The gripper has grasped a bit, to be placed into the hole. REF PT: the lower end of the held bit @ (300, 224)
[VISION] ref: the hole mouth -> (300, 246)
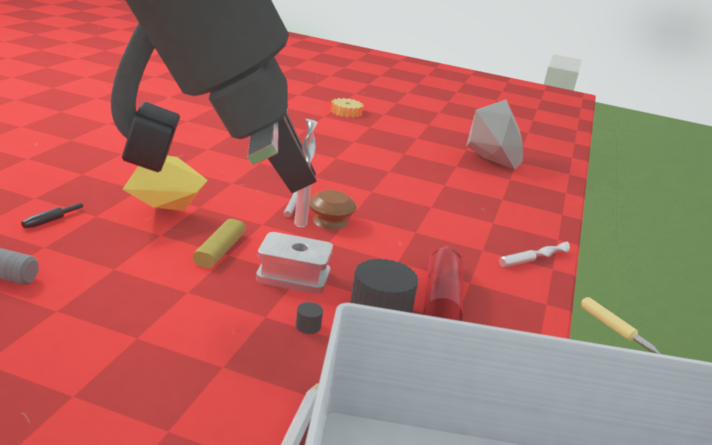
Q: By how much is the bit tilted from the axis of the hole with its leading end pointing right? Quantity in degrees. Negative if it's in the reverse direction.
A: 0
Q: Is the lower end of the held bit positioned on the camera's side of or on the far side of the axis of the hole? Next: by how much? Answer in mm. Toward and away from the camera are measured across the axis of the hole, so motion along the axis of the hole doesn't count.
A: camera's side, 0.2 mm
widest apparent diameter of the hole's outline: 17 px
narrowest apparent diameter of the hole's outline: 8 px
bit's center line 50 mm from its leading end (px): (308, 152)
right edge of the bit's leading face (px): (305, 225)
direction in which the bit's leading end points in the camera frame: [-0.13, 0.89, 0.45]
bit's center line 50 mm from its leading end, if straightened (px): (308, 152)
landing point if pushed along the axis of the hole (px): (298, 246)
